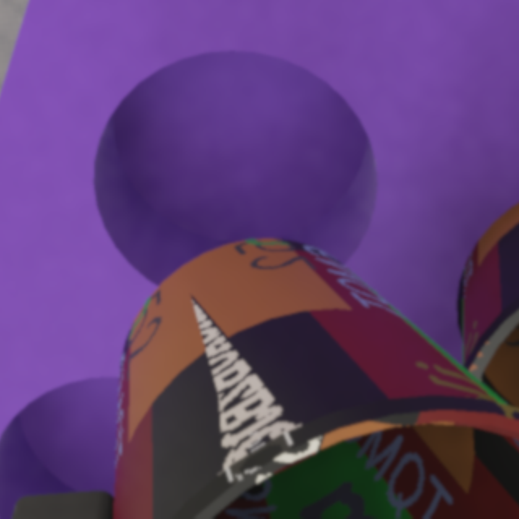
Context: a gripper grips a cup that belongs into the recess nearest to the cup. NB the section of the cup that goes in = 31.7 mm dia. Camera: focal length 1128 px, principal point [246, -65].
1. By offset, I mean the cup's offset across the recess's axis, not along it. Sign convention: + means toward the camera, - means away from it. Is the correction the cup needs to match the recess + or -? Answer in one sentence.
The correction is +.
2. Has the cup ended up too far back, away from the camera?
Yes
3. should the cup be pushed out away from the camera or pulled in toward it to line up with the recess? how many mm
pulled in toward the camera, 9.6 mm
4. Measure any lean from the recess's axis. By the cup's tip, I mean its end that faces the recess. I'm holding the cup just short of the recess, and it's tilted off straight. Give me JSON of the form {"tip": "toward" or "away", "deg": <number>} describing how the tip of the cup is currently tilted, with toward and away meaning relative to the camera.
{"tip": "away", "deg": 4}
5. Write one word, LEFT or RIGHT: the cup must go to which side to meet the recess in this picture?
LEFT
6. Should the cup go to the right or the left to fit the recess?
It should go to the left.
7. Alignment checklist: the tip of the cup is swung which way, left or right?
left
